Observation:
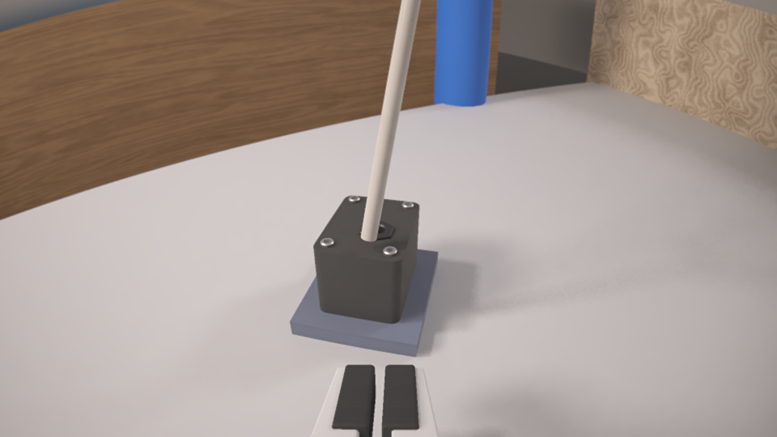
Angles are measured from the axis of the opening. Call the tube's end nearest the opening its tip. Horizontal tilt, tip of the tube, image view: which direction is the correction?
Right

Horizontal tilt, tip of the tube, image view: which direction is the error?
Left

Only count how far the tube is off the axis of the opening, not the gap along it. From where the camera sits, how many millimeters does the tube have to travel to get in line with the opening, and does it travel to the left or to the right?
4 mm, to the right

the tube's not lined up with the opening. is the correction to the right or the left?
to the right

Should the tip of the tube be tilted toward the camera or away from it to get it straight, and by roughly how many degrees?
Away from the camera, 6°

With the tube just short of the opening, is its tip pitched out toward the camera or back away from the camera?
Out toward the camera

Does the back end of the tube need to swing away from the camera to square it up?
No

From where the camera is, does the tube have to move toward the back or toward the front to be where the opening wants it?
back
